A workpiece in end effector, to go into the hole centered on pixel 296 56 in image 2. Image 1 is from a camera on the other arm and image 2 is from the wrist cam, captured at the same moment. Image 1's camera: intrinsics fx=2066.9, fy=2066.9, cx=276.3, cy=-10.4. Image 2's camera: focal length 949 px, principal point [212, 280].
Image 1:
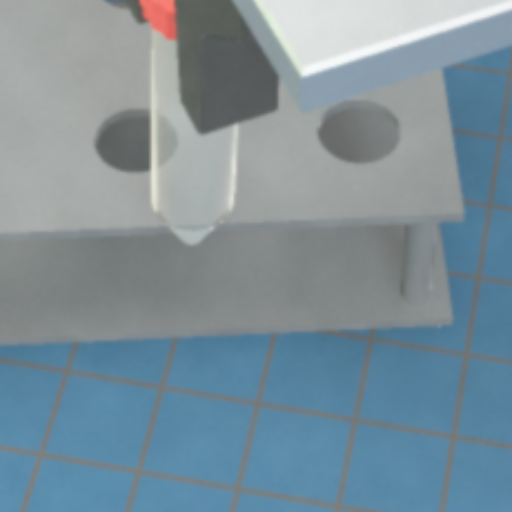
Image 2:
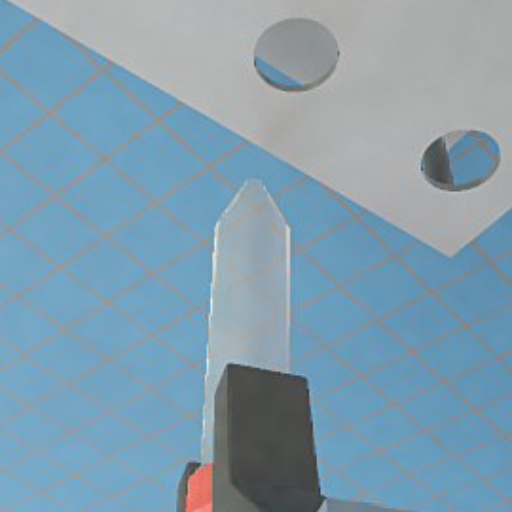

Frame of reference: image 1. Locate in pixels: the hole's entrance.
[136, 140]
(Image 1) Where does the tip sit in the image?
[191, 236]
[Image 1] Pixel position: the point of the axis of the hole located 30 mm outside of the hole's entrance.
[127, 8]
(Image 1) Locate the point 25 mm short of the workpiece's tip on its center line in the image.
[194, 140]
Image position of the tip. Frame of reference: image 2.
[253, 184]
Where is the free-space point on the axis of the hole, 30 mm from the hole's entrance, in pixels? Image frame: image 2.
[303, 179]
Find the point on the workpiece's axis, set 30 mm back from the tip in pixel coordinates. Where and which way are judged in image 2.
[249, 326]
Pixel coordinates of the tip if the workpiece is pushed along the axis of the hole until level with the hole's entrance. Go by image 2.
[253, 171]
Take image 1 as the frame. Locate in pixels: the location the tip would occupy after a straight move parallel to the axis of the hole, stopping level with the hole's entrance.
[191, 250]
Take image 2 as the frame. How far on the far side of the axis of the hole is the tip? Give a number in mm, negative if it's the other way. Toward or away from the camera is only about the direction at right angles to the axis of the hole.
+23
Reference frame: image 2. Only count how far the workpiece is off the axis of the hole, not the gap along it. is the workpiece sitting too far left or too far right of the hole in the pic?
too far left
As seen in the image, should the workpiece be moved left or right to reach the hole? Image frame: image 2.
Right
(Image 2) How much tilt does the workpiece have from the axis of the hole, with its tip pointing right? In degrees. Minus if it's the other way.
+1
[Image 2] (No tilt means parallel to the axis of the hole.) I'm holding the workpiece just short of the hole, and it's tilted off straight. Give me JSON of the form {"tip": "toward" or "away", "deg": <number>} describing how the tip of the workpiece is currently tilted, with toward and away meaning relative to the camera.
{"tip": "toward", "deg": 6}
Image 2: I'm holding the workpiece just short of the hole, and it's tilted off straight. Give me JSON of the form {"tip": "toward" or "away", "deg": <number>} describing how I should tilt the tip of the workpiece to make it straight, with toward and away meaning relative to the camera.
{"tip": "away", "deg": 6}
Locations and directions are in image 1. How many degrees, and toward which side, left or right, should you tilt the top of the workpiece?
2 degrees, left
